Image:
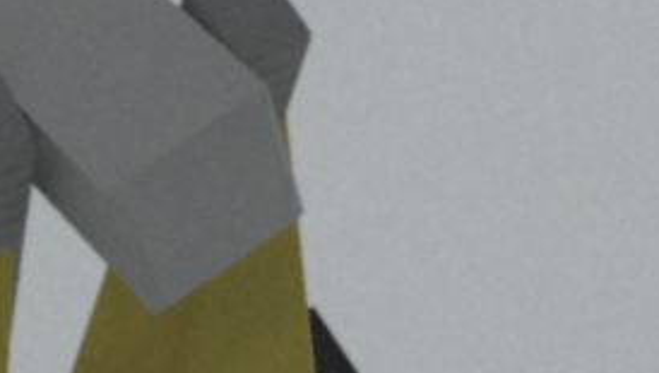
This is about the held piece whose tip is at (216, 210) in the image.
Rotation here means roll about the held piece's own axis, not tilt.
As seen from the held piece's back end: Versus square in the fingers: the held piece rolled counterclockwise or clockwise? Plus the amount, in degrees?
Clockwise, 13.8 degrees
